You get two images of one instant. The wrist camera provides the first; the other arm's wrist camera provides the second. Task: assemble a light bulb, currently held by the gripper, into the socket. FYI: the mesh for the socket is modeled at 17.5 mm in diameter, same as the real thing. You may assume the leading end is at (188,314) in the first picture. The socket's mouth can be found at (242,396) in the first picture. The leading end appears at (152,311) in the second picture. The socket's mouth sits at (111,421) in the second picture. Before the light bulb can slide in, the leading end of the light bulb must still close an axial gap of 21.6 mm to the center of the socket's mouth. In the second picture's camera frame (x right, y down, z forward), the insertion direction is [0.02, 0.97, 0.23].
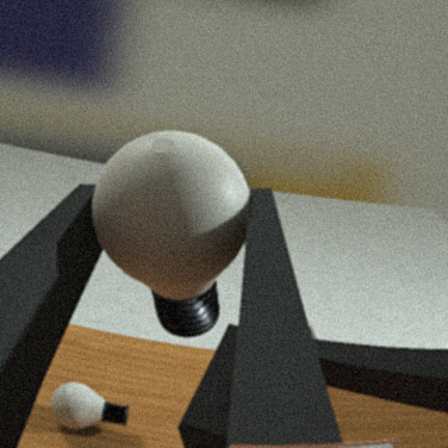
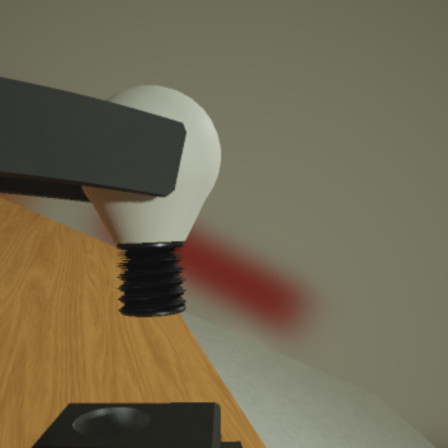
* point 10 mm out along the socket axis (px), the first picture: (241,379)
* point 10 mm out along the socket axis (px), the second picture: (107,378)
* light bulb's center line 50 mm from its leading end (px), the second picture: (147,108)
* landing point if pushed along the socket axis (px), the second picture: (157,395)
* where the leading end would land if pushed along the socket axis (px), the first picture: (196,356)

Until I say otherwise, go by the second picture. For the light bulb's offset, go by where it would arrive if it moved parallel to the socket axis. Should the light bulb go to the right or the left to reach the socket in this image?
The left

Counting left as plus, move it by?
12 mm

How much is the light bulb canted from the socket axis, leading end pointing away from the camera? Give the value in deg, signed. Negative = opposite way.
-0.1

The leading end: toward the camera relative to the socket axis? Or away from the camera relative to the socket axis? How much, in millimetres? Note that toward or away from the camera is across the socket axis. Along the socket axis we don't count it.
away, 15 mm

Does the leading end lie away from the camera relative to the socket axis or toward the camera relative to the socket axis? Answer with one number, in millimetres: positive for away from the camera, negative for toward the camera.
+15

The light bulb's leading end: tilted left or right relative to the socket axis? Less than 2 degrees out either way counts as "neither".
neither

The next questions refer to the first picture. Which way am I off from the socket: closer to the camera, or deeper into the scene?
Deeper into the scene.
